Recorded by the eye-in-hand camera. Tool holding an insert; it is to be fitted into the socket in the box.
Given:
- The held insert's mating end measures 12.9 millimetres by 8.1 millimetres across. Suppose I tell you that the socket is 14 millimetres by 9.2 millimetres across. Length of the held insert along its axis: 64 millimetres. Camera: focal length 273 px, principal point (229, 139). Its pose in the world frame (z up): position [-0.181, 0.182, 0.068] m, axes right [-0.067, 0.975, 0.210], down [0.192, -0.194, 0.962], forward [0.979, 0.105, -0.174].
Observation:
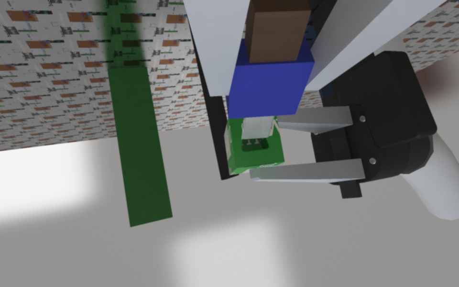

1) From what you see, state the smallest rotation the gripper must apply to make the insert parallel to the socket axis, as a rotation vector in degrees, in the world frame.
[0, 22, 3]

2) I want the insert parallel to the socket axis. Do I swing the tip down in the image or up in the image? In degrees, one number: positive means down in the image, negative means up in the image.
-22

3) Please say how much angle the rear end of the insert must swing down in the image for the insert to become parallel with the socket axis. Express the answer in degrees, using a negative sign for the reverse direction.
22

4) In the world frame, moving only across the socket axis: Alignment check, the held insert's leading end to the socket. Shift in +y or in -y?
+y

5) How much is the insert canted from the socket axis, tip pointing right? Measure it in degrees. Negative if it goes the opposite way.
2

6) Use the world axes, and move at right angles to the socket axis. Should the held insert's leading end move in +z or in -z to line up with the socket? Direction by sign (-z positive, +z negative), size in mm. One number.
-2.4

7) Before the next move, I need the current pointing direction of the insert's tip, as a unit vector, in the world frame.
[0.93, -0.05, 0.37]

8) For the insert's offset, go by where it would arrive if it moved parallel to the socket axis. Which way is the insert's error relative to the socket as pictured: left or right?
Left

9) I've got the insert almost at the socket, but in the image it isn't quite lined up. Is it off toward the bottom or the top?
top

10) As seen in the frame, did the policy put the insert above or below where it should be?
Above

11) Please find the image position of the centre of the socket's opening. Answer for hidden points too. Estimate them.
(254, 140)

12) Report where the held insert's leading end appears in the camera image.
(254, 131)

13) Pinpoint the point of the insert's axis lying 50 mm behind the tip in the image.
(271, 42)

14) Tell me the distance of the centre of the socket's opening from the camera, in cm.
14.1 cm

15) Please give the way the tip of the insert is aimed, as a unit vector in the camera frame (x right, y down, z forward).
[-0.03, 0.54, 0.84]

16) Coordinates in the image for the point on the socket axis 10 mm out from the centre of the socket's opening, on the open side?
(258, 137)

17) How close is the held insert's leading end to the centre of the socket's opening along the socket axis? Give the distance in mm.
Hard to tell when looking along the axis: probably 2 to 17 mm. A side view would help.

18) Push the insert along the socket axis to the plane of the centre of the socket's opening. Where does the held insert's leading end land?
(250, 137)

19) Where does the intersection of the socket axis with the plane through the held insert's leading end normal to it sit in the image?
(258, 135)

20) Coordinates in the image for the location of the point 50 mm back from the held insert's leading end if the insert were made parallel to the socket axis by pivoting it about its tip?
(280, 93)
